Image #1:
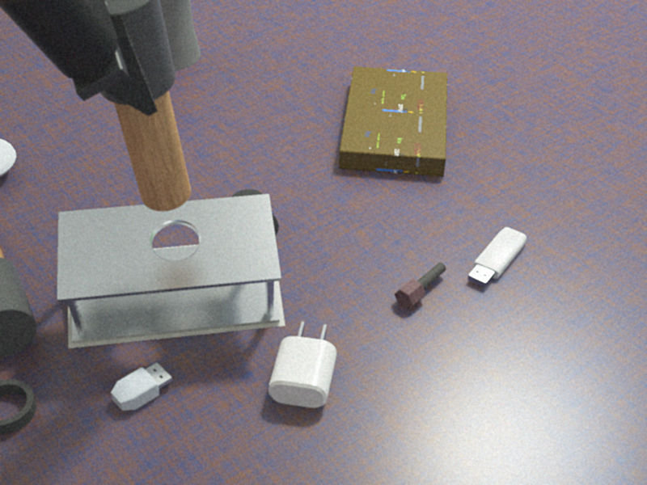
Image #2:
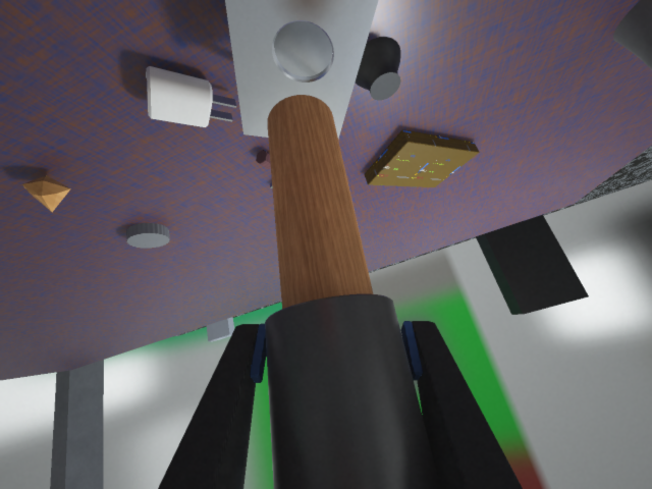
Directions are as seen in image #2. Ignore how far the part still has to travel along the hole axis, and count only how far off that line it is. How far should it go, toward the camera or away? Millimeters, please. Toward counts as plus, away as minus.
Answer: -1.3 mm
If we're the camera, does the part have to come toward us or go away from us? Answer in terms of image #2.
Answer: away from us
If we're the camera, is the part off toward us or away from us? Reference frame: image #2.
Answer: toward us
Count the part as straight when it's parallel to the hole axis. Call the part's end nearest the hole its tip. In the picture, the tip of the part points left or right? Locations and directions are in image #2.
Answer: left
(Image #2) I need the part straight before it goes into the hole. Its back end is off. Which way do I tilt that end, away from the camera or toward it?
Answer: Away from the camera.
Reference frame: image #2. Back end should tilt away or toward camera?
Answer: away
